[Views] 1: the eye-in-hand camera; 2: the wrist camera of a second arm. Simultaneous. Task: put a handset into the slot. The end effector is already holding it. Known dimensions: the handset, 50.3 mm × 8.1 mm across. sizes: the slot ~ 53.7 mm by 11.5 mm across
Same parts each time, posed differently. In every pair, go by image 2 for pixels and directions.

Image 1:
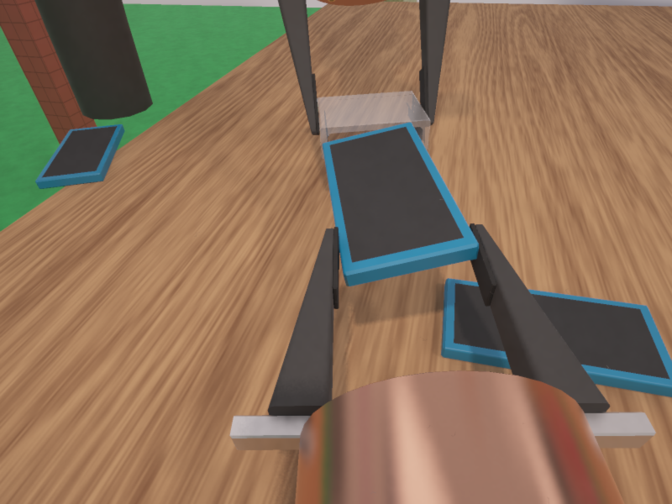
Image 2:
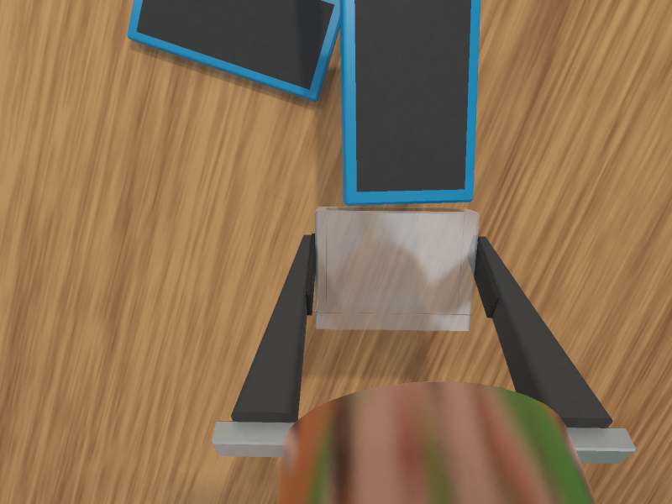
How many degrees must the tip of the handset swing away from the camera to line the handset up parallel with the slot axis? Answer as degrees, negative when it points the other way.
2
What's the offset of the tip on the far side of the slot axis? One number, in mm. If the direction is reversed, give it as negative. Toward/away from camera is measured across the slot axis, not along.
-1.9
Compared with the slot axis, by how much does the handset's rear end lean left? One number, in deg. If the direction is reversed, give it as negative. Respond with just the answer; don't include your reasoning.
2
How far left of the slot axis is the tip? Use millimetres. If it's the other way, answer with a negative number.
-5.3
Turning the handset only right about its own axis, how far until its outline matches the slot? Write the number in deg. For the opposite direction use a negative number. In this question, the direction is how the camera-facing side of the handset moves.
-9
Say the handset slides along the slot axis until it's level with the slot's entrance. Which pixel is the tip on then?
(407, 210)
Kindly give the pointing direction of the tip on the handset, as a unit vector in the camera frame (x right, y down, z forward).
[0.02, 0.98, 0.17]

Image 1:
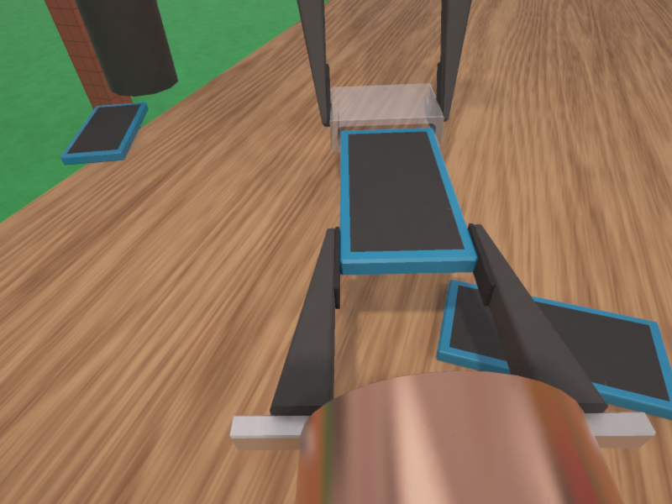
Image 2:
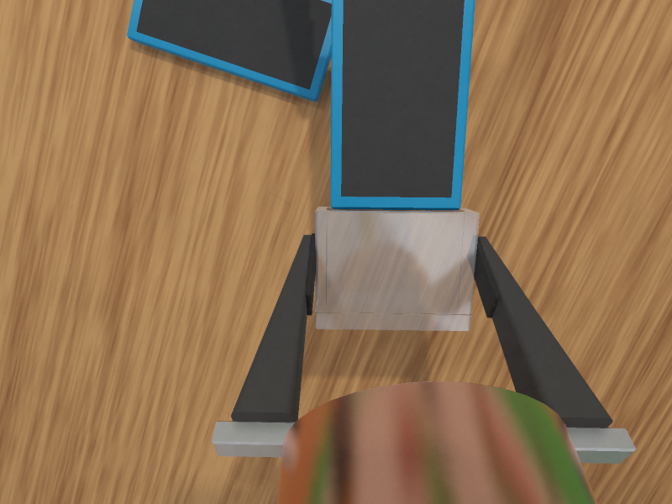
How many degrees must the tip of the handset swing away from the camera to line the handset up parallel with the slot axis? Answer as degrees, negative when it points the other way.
0
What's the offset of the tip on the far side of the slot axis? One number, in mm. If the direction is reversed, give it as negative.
0.0
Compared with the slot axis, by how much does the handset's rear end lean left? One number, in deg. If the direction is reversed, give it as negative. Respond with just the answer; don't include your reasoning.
0
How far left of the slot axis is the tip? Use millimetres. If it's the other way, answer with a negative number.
0.0
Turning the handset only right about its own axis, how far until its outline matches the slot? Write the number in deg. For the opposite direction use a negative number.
0
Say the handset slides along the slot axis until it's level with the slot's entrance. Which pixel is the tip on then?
(394, 209)
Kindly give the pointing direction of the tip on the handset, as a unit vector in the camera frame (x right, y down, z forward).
[-0.01, 0.98, 0.21]

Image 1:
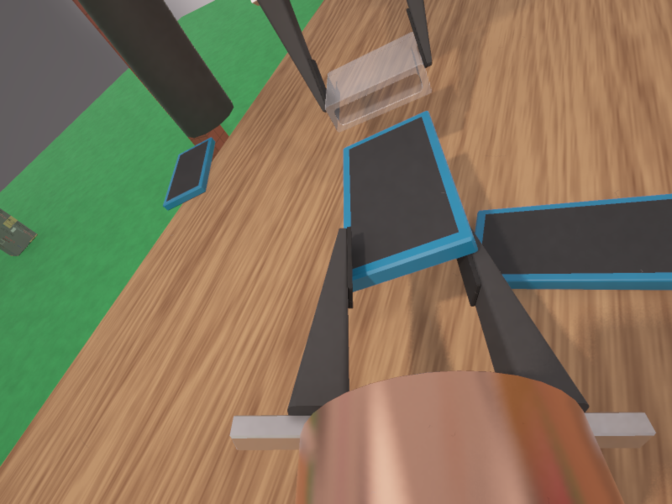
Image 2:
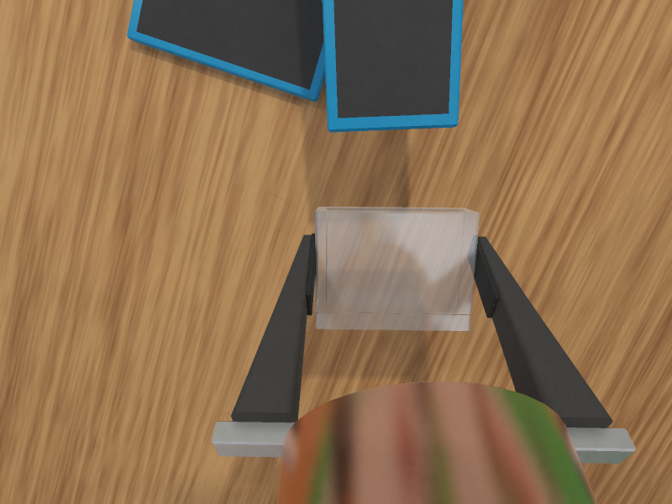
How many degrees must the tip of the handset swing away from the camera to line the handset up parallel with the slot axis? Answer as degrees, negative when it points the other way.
-4
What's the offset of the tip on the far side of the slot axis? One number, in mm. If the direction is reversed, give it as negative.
5.4
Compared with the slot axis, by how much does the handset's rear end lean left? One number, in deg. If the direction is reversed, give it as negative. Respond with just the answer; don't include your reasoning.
2
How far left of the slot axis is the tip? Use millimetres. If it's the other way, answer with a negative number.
2.1
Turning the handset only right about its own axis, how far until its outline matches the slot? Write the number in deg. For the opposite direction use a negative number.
-1
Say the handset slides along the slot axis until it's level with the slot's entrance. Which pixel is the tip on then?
(389, 208)
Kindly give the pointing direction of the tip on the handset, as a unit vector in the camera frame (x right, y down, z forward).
[0.04, 0.96, 0.27]

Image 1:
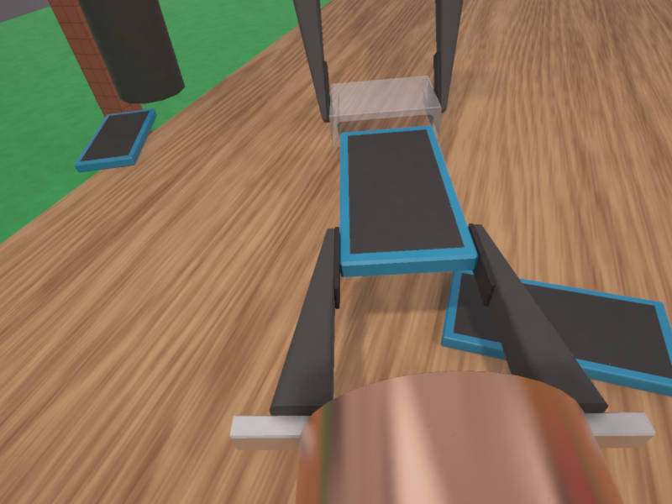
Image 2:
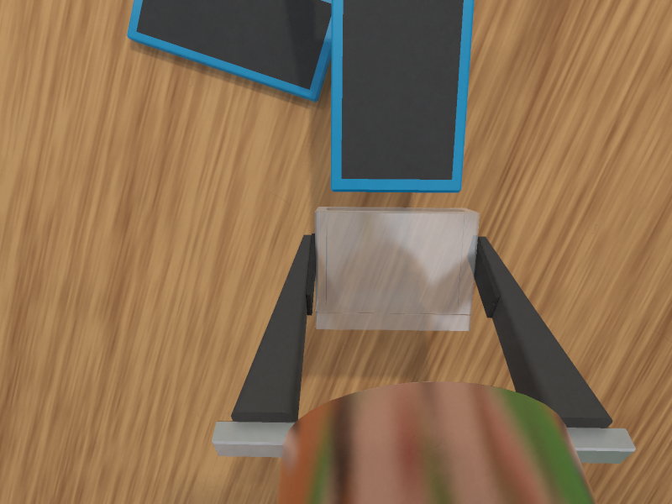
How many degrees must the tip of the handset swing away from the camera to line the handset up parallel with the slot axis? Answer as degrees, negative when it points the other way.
0
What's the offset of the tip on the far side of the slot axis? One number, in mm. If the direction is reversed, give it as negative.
0.8
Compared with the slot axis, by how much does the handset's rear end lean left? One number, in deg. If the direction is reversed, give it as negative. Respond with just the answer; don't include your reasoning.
0
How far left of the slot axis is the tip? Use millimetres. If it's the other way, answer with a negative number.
0.1
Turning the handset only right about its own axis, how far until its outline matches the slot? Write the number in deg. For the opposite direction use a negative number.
0
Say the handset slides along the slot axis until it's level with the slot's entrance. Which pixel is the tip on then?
(394, 209)
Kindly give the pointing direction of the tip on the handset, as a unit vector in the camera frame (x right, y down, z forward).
[-0.01, 0.98, 0.20]

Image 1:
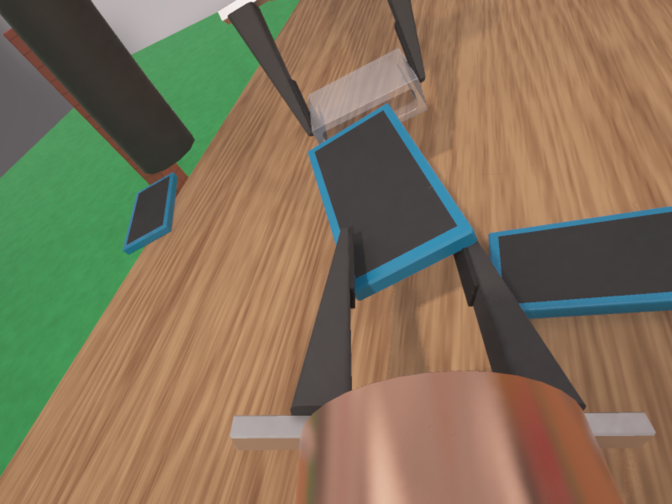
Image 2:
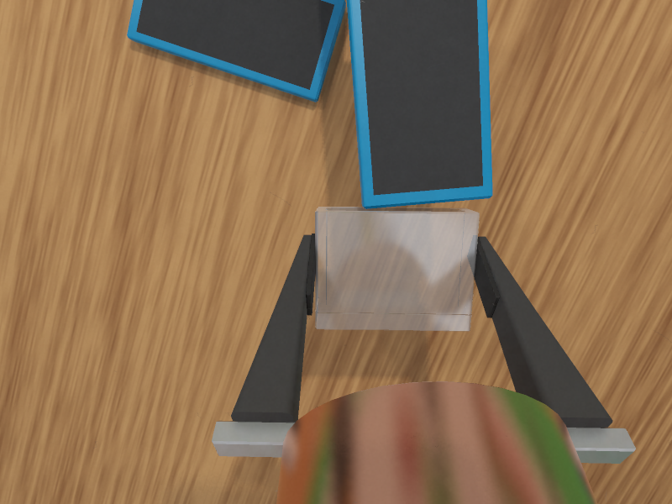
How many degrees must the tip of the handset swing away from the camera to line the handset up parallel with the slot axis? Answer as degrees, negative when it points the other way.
3
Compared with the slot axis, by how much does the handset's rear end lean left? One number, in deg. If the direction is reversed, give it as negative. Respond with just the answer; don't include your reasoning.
6
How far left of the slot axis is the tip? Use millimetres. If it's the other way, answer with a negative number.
-12.4
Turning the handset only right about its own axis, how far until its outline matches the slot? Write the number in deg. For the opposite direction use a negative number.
-3
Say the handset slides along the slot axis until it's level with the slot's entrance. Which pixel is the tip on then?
(426, 209)
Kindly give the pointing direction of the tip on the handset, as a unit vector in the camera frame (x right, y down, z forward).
[0.08, 0.99, 0.14]
